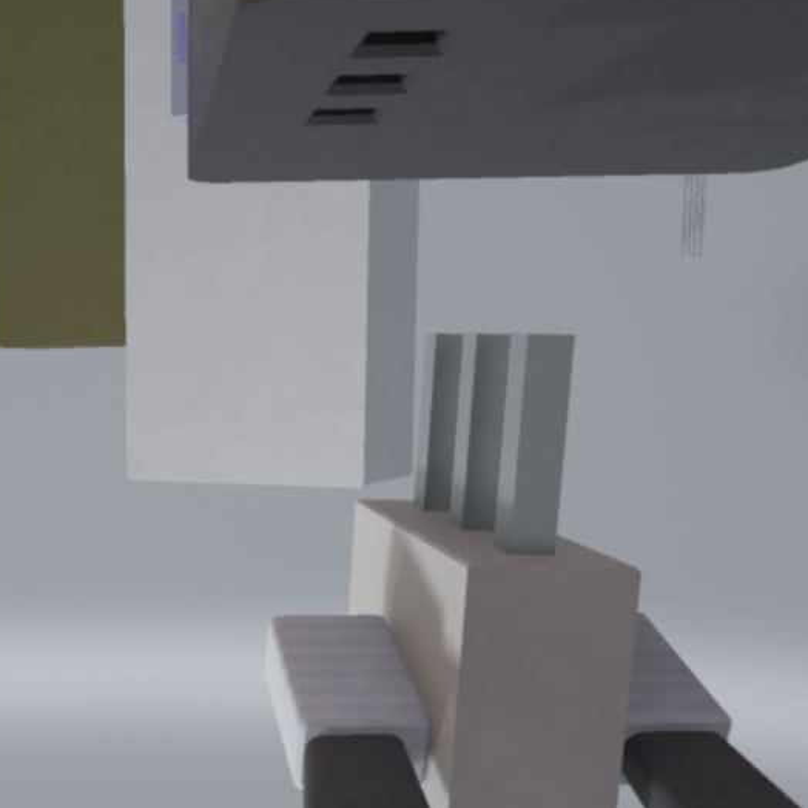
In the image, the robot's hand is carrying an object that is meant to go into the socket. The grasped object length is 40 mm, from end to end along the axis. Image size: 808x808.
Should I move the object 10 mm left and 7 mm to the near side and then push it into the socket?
Not yet. Swing the object's rear end 3 degrees right, pivoting on its leading end. Turn it 3 degrees counterclockwise, as seen from its rear end. Then make that move, and slide it straight in.

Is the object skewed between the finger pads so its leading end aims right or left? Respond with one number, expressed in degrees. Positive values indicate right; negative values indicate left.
2

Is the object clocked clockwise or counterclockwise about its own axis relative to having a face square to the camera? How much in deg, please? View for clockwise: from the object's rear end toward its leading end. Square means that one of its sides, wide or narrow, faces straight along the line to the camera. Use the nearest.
18 degrees clockwise

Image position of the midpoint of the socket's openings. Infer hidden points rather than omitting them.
(373, 85)

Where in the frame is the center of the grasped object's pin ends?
(490, 333)

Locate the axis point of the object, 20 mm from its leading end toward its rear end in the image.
(472, 560)

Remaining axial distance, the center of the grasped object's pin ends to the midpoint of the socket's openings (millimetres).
20 mm

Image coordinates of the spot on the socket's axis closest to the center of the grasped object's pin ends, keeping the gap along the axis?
(368, 333)

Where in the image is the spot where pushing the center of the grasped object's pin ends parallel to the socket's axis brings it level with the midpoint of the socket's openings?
(498, 95)

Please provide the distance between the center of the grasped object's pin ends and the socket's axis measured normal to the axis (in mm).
12

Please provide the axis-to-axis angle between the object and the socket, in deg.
3
